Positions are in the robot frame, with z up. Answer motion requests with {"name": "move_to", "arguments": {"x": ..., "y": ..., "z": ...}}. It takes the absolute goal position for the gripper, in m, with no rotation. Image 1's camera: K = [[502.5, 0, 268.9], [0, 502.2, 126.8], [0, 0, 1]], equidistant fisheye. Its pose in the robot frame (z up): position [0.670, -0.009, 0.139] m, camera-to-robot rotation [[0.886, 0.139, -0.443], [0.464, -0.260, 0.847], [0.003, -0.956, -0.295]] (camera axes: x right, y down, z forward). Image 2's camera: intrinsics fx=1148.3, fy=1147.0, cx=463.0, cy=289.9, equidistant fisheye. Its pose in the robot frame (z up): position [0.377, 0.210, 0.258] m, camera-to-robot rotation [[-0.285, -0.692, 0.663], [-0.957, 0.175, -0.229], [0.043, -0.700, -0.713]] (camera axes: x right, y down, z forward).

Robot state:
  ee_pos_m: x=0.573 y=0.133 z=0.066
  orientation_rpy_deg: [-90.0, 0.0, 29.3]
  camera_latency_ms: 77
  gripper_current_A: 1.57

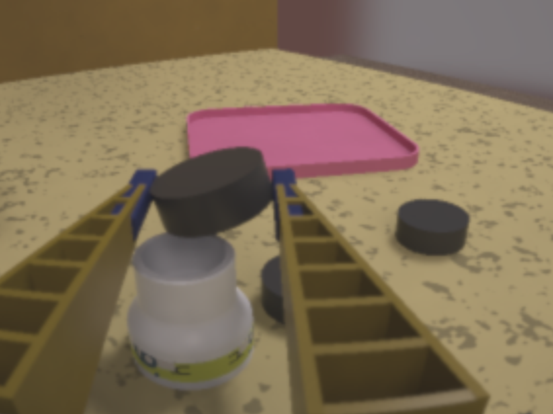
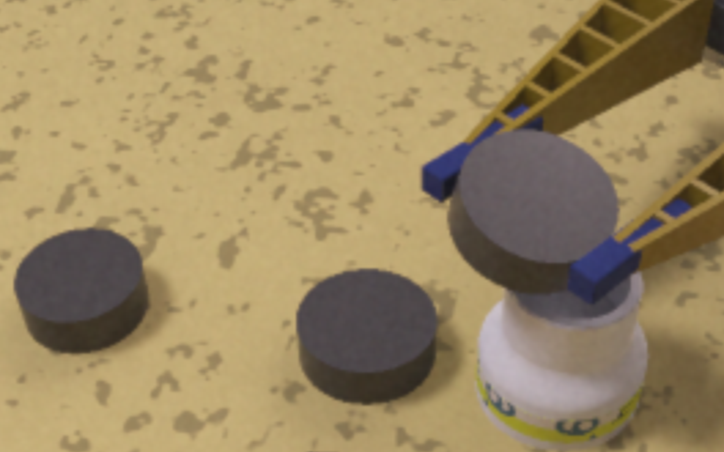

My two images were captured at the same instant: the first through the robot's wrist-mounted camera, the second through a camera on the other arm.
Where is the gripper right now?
x=0.573 y=0.133 z=0.066
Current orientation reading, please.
[-90.0, 0.0, 29.3]
